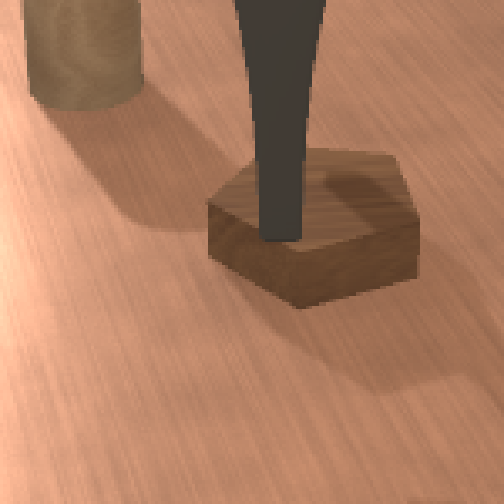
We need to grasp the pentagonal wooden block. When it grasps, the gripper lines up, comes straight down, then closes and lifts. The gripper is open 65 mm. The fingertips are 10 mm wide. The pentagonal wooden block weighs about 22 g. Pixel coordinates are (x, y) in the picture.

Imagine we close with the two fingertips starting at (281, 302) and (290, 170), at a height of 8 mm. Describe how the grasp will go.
It's held firmly, and lifts cleanly.
